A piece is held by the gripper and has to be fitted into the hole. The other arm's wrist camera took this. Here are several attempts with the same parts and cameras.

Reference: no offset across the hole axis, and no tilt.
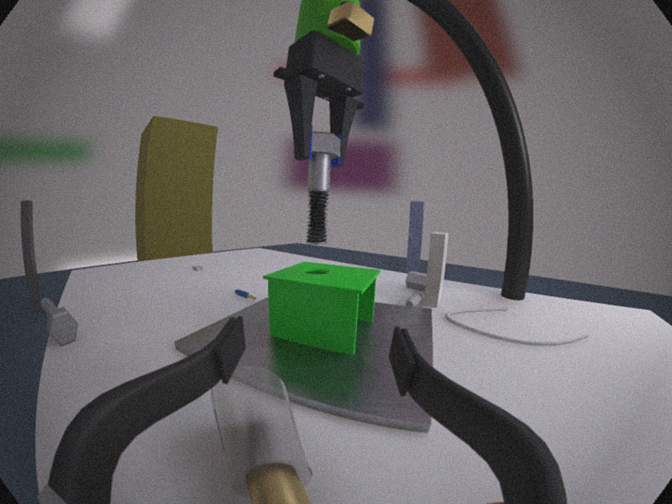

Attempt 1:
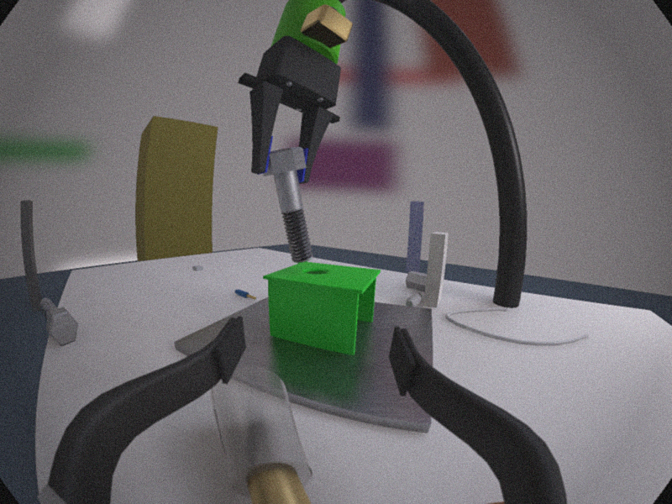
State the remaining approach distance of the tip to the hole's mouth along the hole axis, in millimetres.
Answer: 10.7 mm

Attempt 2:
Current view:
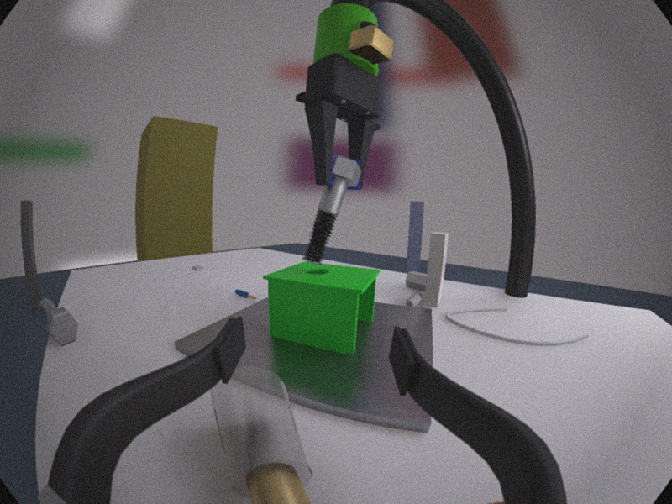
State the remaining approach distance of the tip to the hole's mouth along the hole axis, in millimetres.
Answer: 8.5 mm

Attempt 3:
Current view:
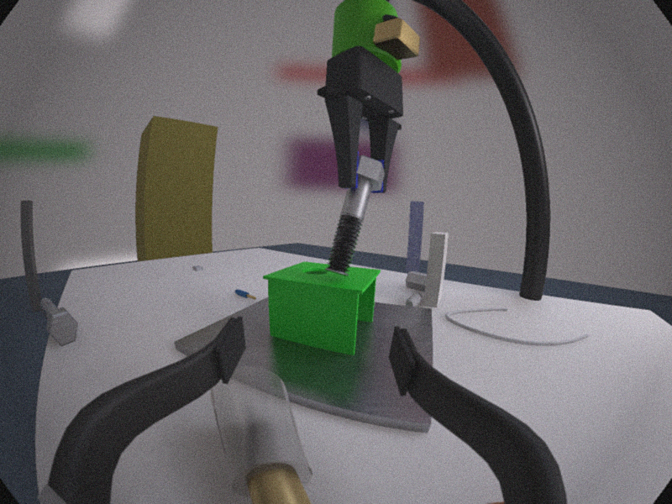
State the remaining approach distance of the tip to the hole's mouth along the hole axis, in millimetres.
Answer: 5.6 mm

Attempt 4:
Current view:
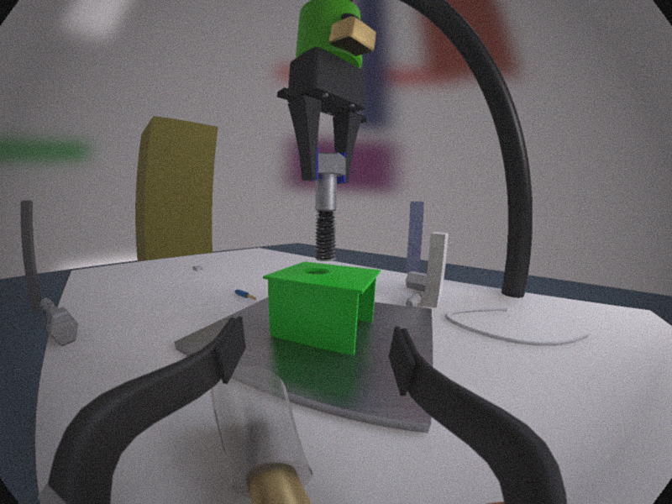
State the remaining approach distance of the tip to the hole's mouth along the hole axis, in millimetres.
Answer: 9.3 mm

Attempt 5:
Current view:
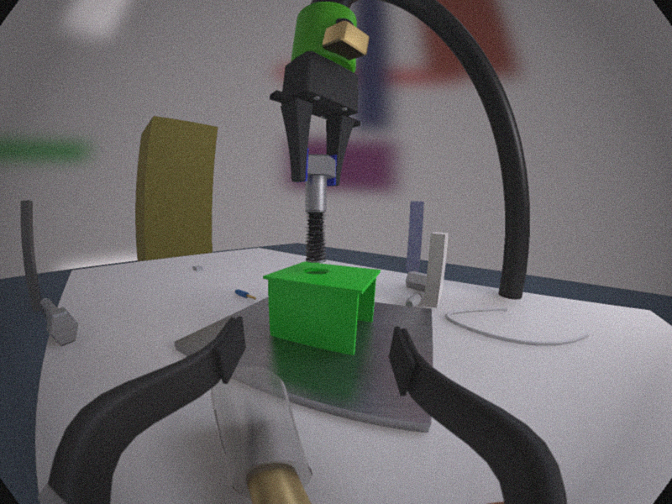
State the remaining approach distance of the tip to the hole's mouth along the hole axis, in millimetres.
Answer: 7.5 mm

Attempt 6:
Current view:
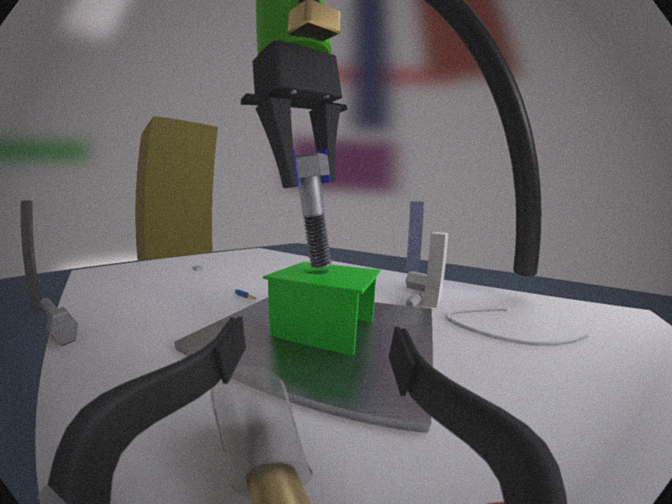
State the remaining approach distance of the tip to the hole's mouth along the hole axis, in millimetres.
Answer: 5.6 mm

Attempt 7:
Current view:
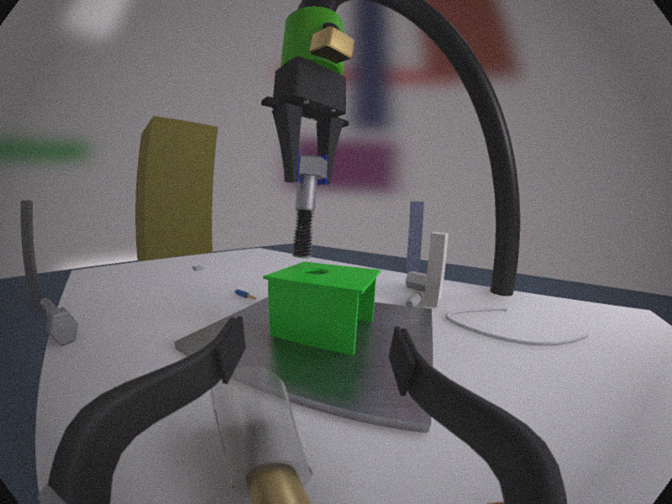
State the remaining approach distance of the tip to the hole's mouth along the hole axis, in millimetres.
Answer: 9.3 mm
